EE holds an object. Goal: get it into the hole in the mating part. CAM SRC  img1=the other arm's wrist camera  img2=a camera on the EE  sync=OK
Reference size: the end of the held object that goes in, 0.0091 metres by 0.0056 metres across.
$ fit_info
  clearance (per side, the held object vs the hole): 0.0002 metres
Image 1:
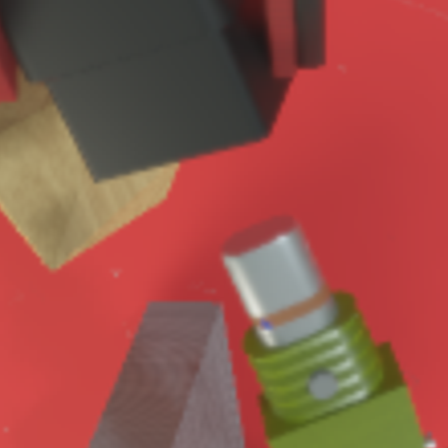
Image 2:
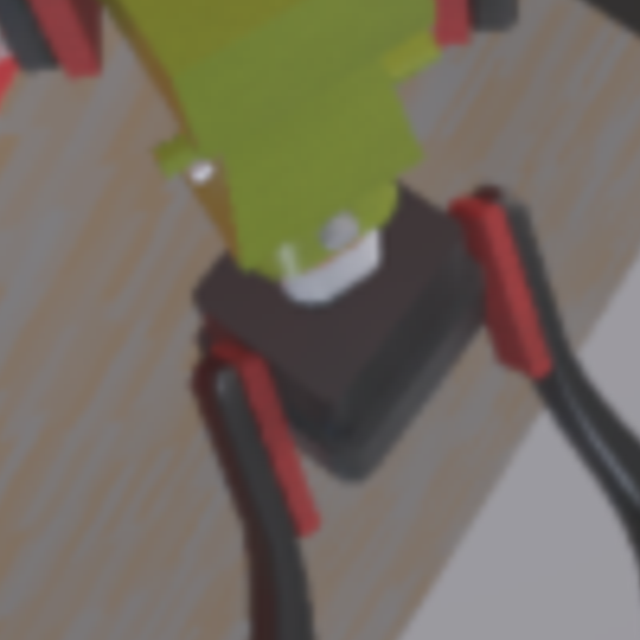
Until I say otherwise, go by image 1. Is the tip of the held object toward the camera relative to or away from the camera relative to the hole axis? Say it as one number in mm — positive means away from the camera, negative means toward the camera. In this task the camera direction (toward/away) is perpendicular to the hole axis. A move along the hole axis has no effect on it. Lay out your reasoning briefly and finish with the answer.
Image 1: tip at [258, 235], hole at [197, 121]
Image 2: tip at [329, 261], hole at [327, 262]
Let g be the gap along the axis, d the offset away from image 1's camera, and s the offset to the right in image 1
s ≈ 0.8 mm
In image 1 it looks 13.8 mm out along the axis: 0.92 g - 0.38 d = 13.8
In image 2 it looks 0.1 mm out along the axis: 0.34 g + 0.92 d - 0.2 s = 0.1
Solving: g = 13.1 mm, d = -4.6 mm
So: -4.6
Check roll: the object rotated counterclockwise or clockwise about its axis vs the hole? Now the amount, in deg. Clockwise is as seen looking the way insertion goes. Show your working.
Across its tip, its midline runs from [221, 250] to [295, 220]
Matched to the hole, that would run from [222, 243] to [294, 227]
So it's rolled about 20° clockwise
So: clockwise, 20 degrees
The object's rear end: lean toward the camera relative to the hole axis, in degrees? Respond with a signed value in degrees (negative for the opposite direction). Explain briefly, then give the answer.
Tip at [258, 235]
20 mm back along its center line: [325, 381]
If it were straight, that would be at [325, 381]
The difference has a component of 0.0 px toward the camera
At about 5.23 px/mm, that's 0.0 / 5.23 = 0.0 mm
Its rear end leans asin(0.0 / 20) = 0° that way
So: 0
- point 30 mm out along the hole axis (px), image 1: [300, 342]
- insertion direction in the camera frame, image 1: [-0.39, -0.87, -0.31]
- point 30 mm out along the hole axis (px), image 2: [292, 136]
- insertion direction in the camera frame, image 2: [0.10, 0.49, 0.87]
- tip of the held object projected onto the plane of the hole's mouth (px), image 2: [342, 309]
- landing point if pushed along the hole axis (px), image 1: [211, 133]
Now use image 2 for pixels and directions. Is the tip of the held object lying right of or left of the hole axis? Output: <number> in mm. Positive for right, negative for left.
0.2
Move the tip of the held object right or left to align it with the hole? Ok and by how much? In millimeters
left, 0.2 mm
